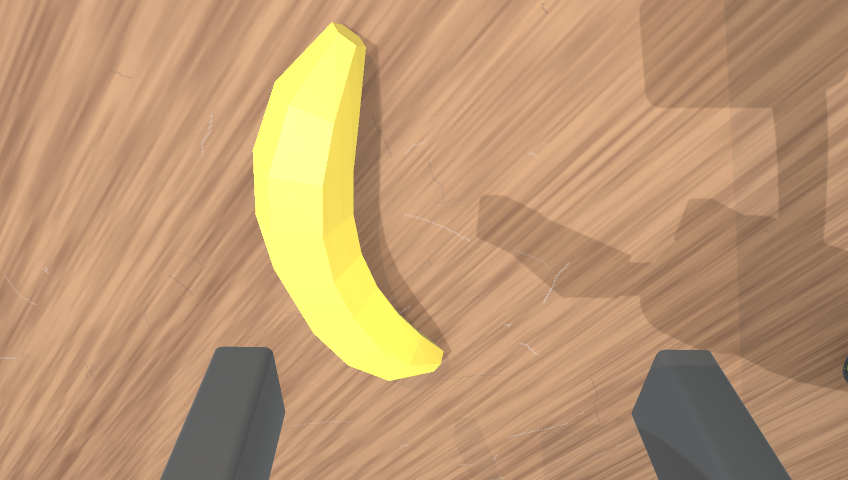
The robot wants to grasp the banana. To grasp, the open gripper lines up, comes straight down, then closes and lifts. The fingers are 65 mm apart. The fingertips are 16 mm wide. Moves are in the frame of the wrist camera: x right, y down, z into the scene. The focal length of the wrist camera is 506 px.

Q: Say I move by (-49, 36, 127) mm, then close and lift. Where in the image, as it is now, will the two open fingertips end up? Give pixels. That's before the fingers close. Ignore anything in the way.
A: (251, 381) and (403, 382)

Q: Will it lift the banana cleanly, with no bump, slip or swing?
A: No.
